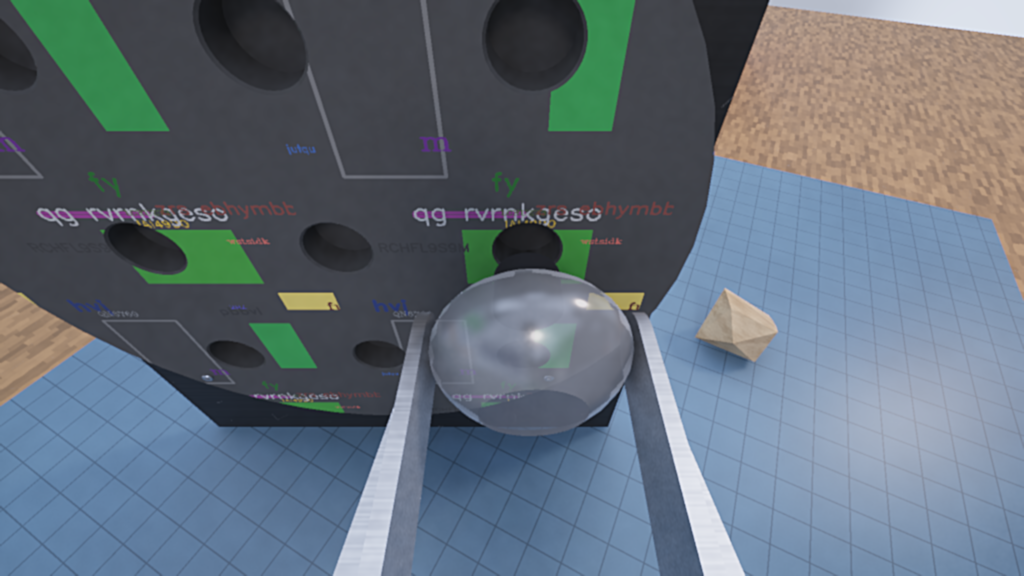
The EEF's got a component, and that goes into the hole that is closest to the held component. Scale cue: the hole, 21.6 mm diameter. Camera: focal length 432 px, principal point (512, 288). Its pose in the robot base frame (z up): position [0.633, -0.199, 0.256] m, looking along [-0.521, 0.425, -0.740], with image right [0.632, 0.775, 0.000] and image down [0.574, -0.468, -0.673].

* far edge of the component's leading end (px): (527, 294)
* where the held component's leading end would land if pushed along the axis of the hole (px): (526, 261)
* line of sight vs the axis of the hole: 43 degrees
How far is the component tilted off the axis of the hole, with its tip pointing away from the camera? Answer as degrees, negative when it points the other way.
-3
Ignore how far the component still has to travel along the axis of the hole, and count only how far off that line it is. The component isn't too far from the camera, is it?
Yes, it is.
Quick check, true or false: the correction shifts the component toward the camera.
True
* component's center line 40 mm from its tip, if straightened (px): (530, 385)
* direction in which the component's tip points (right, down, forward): [-0.02, -0.77, 0.64]
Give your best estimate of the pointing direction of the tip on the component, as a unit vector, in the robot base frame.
[-0.78, 0.62, 0.05]
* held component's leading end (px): (526, 274)
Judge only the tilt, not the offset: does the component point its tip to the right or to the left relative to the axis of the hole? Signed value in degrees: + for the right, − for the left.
-1
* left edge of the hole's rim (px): (494, 251)
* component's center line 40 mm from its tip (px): (532, 388)
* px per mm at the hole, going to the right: 3.1
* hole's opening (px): (527, 250)
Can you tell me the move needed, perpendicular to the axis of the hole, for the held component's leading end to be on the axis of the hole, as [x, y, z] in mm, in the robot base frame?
[0.2, 0.2, 5.1]
